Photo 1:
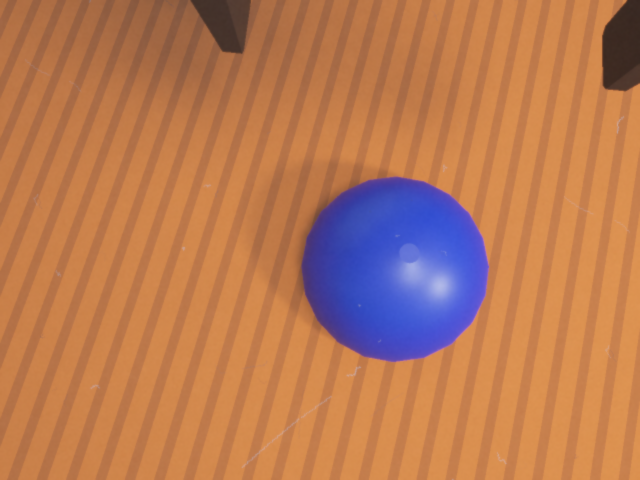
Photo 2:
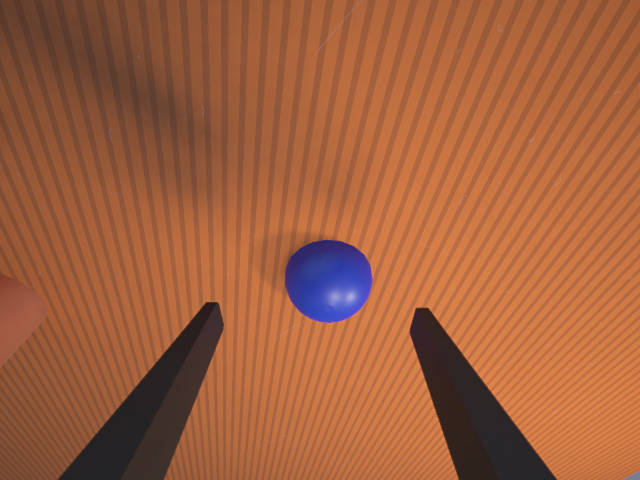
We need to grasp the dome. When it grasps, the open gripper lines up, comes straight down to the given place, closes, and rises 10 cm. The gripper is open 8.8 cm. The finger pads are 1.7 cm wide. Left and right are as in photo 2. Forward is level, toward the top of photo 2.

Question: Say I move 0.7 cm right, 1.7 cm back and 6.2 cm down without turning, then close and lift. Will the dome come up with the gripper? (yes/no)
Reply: no

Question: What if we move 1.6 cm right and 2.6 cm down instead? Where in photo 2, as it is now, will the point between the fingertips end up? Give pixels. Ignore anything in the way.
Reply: [347, 281]

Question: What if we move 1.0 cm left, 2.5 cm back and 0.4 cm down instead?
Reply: [297, 344]
